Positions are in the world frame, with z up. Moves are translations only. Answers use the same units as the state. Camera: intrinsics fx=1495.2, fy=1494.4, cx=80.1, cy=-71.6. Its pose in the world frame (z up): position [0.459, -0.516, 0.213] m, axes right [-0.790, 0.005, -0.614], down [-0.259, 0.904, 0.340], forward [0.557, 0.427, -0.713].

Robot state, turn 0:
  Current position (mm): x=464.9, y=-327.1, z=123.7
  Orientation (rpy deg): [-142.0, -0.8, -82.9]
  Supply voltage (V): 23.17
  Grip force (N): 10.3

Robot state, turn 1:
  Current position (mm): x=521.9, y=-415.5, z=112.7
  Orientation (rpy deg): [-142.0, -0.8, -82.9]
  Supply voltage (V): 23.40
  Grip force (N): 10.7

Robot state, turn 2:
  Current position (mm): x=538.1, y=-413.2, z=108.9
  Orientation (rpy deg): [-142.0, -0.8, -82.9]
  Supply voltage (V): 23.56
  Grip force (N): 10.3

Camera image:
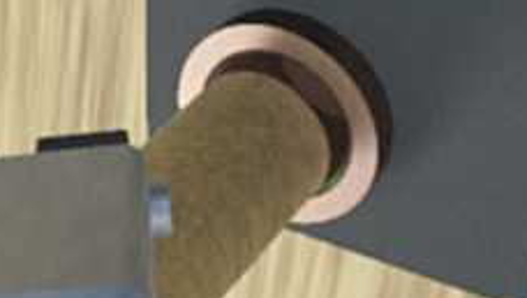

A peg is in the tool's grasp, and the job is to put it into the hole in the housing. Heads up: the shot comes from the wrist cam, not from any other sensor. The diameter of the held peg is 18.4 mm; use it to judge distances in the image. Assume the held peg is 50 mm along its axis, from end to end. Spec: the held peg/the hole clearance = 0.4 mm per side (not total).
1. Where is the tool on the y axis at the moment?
-413.2 mm

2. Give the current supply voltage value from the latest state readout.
23.56 V

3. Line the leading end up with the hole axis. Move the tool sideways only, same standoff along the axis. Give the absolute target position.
x=538.0, y=-413.2, z=108.9
